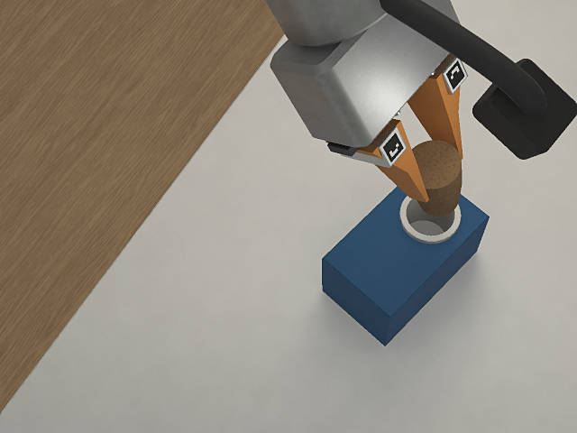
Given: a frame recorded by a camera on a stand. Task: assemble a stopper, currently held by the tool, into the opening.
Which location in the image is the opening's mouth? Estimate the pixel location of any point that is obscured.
(430, 213)
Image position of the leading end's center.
(439, 198)
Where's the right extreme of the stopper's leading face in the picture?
(458, 201)
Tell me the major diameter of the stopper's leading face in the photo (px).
40 px
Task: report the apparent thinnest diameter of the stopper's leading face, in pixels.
35 px
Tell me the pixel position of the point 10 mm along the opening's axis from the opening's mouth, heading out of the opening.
(432, 207)
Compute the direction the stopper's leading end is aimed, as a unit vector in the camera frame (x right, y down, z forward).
[0.23, 0.45, 0.86]
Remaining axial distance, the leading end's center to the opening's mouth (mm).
26.6 mm
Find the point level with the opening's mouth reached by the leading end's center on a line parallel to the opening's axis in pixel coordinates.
(434, 216)
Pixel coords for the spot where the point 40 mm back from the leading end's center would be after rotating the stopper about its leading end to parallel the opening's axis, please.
(446, 168)
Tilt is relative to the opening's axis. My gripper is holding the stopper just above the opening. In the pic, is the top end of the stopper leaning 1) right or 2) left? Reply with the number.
2
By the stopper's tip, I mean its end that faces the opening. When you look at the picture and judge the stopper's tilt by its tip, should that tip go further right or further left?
The tip should go further left.
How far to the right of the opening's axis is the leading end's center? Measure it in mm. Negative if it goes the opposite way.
3.1
